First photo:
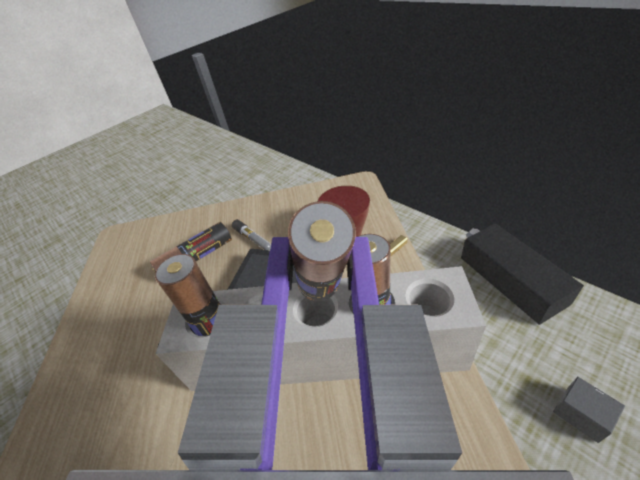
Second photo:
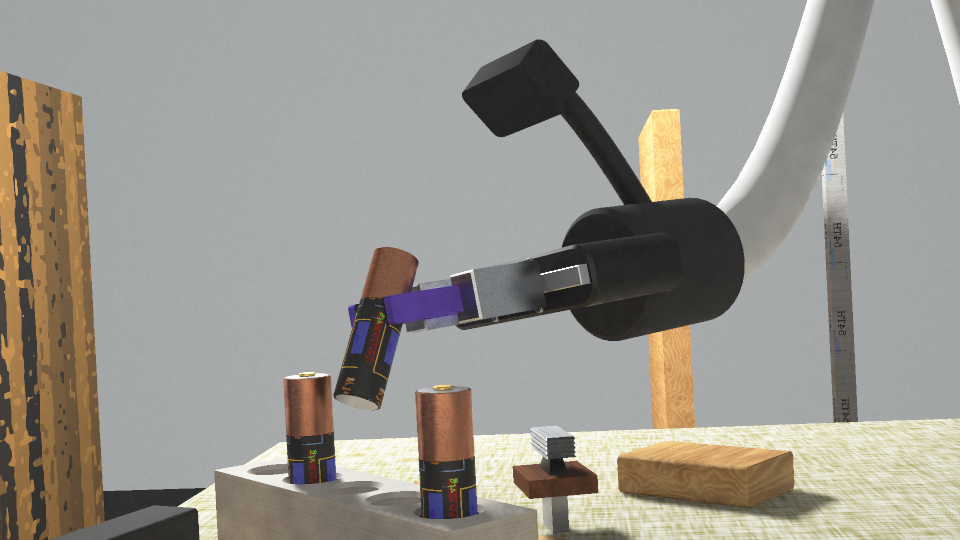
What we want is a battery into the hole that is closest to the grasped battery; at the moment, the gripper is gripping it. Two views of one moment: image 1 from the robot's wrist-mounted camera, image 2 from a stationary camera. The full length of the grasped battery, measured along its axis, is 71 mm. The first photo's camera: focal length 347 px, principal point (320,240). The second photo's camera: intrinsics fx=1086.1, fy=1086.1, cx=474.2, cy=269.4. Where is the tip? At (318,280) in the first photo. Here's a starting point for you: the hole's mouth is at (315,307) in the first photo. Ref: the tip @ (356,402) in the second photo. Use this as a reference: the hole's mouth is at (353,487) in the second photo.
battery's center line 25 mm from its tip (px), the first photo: (319,267)
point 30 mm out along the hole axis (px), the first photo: (307,274)
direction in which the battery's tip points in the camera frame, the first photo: [-0.02, 0.32, 0.95]
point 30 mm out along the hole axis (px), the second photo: (349,416)
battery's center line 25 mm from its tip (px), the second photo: (371,348)
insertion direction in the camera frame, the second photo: [0.05, 1.00, 0.01]
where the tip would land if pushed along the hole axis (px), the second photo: (360,482)
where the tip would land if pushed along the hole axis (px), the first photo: (326,318)
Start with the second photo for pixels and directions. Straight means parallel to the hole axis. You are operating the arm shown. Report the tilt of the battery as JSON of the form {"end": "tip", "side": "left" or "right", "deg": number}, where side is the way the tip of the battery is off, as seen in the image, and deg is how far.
{"end": "tip", "side": "left", "deg": 18}
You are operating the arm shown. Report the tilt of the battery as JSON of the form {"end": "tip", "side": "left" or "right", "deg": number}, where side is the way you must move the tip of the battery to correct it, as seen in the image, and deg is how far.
{"end": "tip", "side": "right", "deg": 18}
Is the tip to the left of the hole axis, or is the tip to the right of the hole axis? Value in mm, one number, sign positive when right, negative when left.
+3.4
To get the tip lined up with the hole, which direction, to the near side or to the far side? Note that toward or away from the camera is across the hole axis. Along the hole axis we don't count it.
near side
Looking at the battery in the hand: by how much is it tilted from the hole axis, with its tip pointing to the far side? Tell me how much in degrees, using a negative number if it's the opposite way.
-22
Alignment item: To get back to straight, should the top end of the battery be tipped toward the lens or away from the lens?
The top end should be tipped 22° toward the lens.
